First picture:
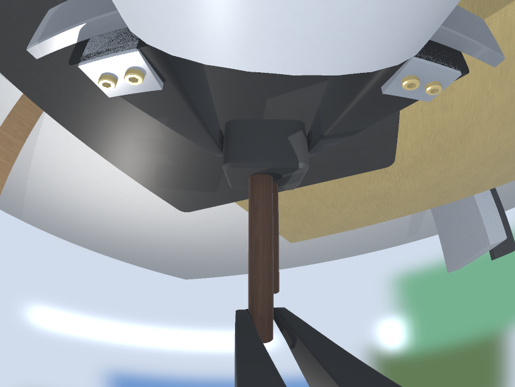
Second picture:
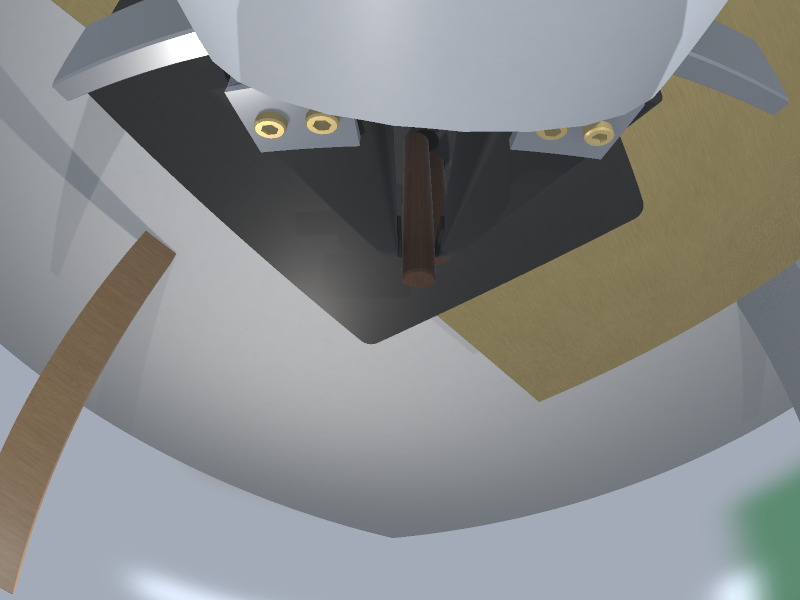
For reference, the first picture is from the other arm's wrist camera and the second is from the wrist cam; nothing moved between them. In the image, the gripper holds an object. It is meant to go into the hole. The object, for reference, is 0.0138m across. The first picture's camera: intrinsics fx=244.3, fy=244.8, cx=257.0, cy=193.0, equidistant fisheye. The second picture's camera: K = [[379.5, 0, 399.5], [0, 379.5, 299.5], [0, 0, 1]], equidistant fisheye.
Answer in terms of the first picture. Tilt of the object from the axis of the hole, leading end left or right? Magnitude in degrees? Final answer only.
0 degrees
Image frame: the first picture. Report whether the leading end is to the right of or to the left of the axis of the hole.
Left
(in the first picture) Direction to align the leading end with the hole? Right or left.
Right
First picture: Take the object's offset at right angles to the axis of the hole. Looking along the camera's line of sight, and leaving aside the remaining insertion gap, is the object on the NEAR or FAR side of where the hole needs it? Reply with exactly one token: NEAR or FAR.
NEAR
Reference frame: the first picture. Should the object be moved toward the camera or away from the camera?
away from the camera
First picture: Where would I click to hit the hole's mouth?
[268, 177]
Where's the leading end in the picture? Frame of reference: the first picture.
[260, 176]
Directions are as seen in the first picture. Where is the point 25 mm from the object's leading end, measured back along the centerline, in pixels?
[260, 219]
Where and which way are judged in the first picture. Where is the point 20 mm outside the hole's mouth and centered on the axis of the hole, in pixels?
[269, 210]
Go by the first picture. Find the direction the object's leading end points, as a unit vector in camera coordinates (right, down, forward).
[0.00, -0.97, 0.25]
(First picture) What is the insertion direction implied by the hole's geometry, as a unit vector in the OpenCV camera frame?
[0.00, -0.97, 0.25]
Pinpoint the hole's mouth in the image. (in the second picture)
[424, 141]
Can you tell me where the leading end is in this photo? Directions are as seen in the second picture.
[416, 141]
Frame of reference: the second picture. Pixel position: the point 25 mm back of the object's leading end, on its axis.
[416, 169]
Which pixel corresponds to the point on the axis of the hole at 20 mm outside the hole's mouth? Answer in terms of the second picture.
[426, 162]
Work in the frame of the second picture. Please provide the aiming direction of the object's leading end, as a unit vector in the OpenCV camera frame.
[0.02, -0.86, 0.52]
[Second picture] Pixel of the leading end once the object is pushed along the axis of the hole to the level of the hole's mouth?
[416, 141]
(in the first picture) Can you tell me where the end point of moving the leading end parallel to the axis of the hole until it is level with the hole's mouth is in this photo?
[260, 176]
